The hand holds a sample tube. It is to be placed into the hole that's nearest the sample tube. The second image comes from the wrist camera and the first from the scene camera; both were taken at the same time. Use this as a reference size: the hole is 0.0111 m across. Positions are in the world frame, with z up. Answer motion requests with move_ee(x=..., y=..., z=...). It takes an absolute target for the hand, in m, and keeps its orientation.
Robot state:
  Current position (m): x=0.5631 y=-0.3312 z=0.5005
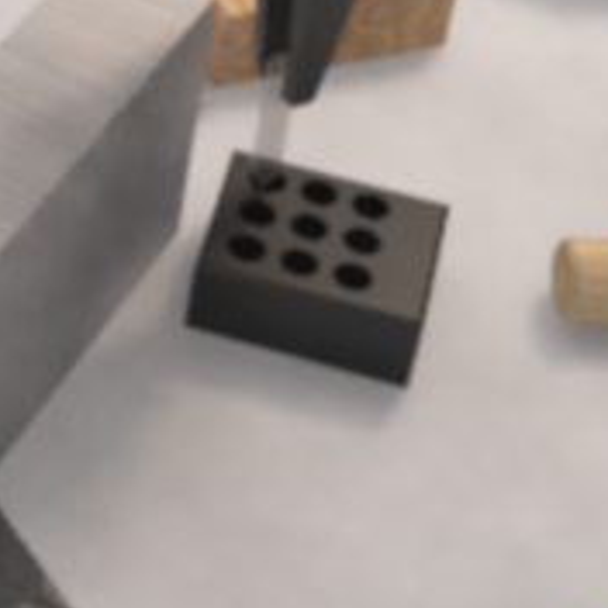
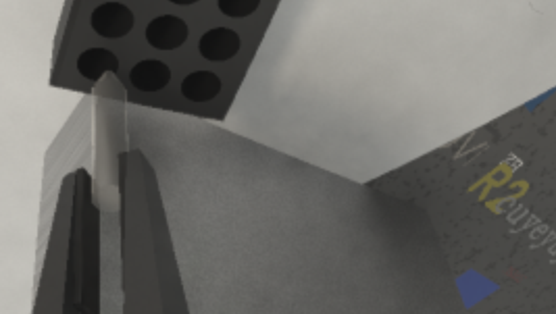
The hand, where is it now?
x=0.5631 y=-0.3312 z=0.5005

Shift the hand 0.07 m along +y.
move_ee(x=0.5631, y=-0.2612, z=0.5005)
